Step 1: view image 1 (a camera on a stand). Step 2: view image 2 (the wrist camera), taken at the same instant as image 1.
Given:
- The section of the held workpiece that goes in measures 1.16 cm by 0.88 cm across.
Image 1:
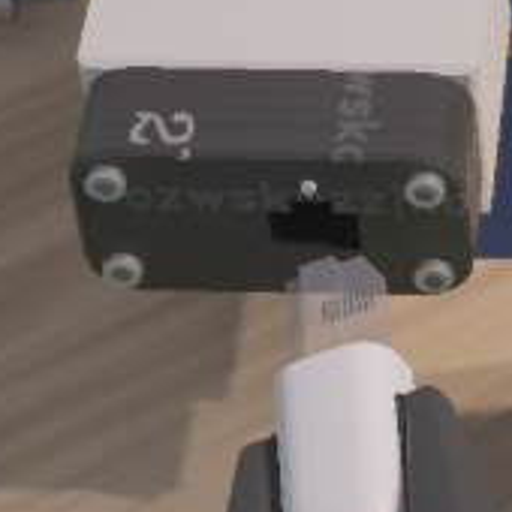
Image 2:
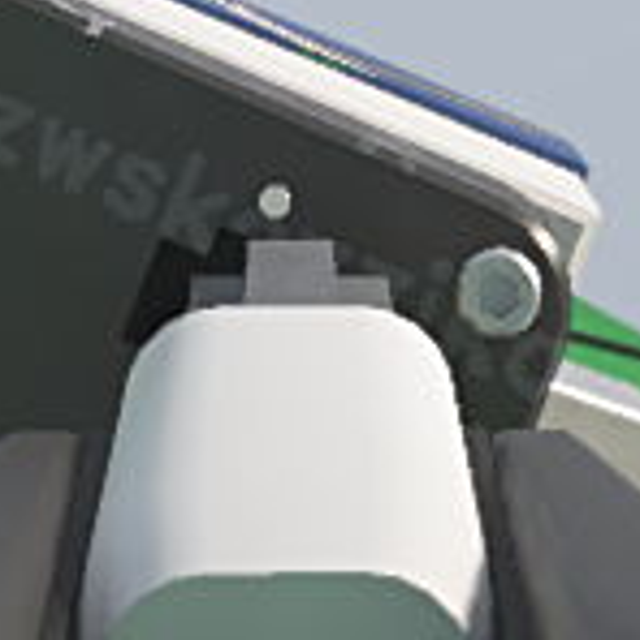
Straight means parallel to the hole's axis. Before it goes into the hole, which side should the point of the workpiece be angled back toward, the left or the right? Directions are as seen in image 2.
It should be angled back toward the right.
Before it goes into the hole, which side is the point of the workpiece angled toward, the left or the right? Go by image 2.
It's angled toward the left.
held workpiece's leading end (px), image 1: [335, 279]
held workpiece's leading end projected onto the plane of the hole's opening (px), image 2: [307, 303]
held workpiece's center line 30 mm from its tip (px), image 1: [351, 474]
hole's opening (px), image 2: [223, 326]
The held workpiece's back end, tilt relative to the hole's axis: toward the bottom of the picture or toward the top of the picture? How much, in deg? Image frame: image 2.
down, 12°
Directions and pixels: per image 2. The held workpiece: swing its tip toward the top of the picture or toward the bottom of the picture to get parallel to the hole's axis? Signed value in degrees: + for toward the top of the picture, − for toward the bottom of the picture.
-12
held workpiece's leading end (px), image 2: [290, 330]
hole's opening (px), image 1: [314, 230]
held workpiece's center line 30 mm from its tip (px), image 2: [287, 573]
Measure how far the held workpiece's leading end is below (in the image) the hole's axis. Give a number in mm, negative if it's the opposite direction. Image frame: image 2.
-1.5
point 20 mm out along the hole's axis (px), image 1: [297, 342]
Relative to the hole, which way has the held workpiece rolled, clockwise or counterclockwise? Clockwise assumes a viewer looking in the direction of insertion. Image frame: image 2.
counterclockwise
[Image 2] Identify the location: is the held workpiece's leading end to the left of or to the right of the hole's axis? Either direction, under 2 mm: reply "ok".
right
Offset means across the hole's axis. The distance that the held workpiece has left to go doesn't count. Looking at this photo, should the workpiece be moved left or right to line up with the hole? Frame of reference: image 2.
It should be moved left.
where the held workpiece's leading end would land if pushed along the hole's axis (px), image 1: [345, 213]
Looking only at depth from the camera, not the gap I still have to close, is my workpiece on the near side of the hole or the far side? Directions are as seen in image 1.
It's on the near side.
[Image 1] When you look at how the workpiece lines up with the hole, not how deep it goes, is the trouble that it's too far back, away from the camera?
No
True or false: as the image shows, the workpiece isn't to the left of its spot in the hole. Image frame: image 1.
True
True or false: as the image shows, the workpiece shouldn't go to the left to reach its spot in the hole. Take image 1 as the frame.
False
